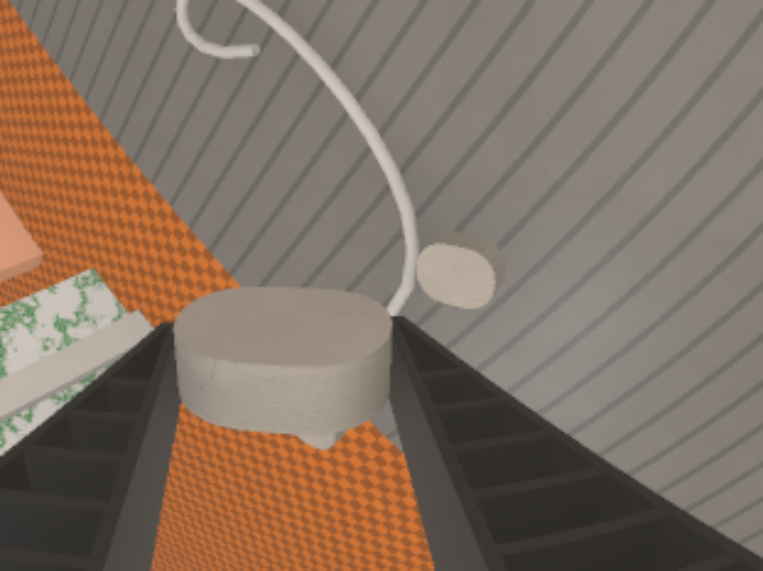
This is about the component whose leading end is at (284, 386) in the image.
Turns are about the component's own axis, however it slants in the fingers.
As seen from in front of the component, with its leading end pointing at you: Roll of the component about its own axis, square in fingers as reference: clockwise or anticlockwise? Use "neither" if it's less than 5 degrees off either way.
anticlockwise
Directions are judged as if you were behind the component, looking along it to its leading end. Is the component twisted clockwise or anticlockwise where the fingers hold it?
clockwise
